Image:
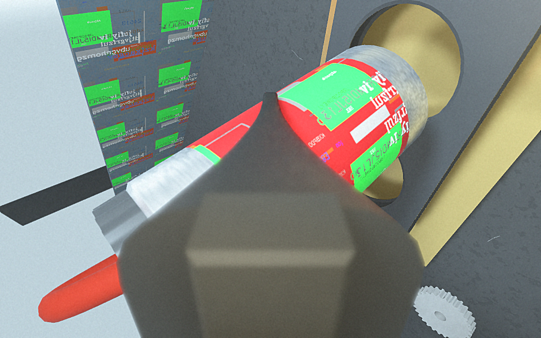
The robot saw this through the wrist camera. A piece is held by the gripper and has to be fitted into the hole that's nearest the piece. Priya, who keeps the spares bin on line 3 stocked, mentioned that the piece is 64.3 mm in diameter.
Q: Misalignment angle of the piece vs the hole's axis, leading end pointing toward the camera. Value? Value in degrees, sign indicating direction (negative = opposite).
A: 5
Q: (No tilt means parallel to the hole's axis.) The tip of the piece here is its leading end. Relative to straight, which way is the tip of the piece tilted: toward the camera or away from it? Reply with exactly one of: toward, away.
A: toward
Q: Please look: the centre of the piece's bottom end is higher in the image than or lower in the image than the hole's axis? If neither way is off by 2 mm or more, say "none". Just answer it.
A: lower
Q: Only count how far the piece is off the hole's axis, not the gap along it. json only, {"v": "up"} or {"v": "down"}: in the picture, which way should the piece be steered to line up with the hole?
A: {"v": "up"}
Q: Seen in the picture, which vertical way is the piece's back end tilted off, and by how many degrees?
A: Down, 8°
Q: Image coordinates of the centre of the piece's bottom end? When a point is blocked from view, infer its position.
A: [372, 100]
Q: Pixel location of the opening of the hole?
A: [393, 71]
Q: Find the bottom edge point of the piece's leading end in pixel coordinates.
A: [397, 144]
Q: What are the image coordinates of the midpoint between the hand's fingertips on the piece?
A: [270, 171]
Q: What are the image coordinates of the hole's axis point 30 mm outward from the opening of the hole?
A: [365, 83]
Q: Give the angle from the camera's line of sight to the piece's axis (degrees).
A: 42 degrees
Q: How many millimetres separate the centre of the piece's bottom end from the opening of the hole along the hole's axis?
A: 29.2 mm
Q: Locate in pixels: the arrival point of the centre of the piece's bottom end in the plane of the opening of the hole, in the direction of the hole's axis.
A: [399, 87]
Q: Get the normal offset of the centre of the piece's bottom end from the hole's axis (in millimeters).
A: 10.5 mm
